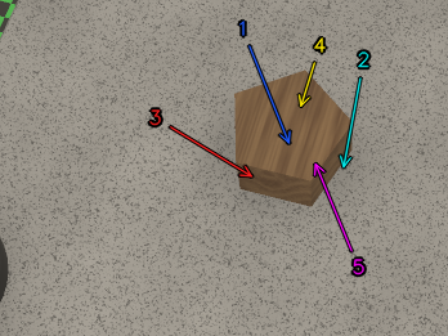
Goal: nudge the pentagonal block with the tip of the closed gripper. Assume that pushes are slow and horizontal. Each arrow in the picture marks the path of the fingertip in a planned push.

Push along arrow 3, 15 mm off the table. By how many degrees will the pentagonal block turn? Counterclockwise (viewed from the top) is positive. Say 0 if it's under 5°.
32
